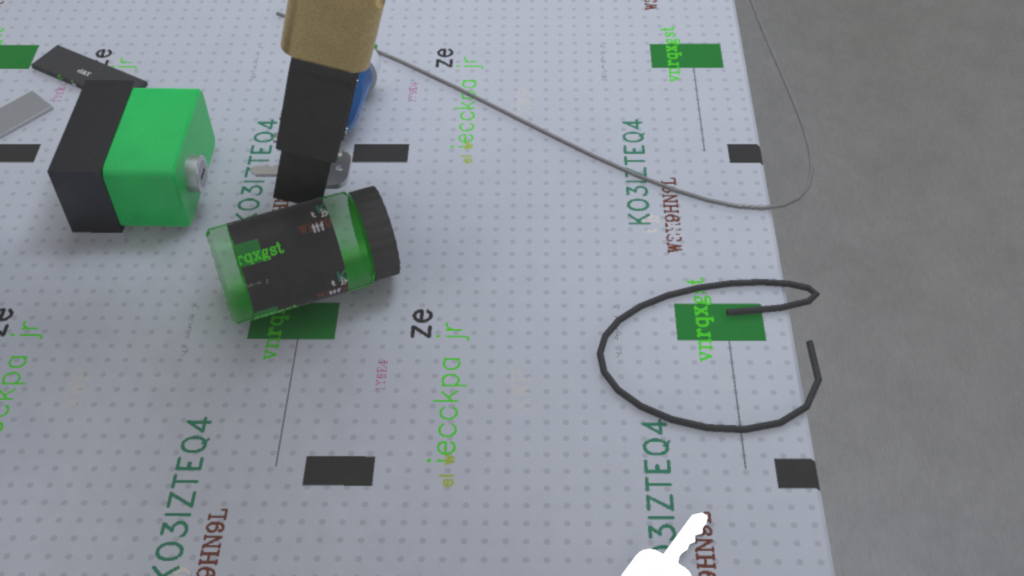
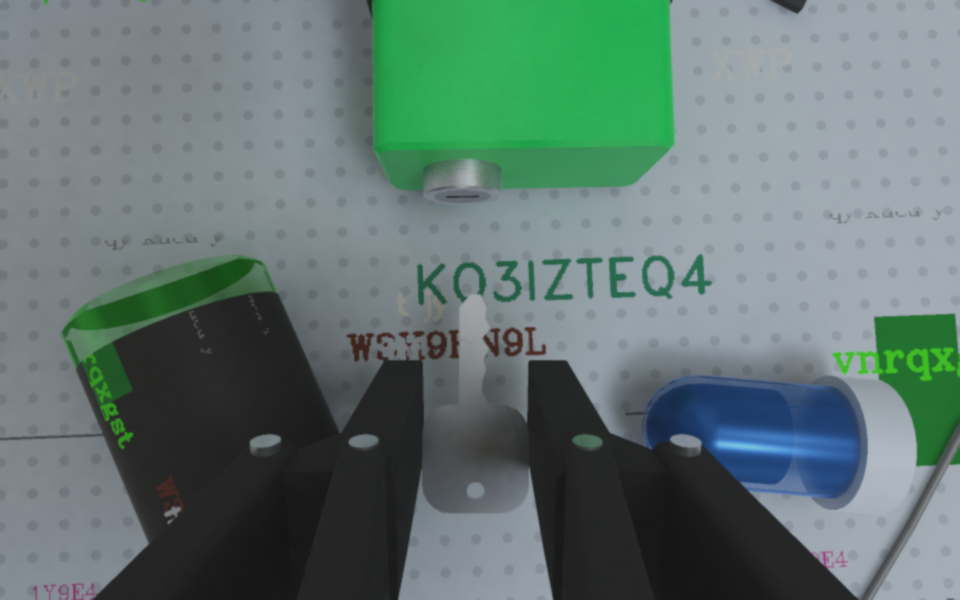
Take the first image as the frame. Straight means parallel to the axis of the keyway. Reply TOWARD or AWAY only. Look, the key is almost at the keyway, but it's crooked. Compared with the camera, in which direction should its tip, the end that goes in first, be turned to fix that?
TOWARD

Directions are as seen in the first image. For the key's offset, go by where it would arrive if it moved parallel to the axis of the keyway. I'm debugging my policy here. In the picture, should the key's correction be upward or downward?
Downward

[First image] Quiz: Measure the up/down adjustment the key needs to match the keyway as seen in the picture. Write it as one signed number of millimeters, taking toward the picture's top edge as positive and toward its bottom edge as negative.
-2.1 mm

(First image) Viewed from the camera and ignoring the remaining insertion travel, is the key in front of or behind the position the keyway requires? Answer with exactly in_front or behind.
behind

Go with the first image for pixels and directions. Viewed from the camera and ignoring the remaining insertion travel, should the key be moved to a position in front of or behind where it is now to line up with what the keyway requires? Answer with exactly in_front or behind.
in_front
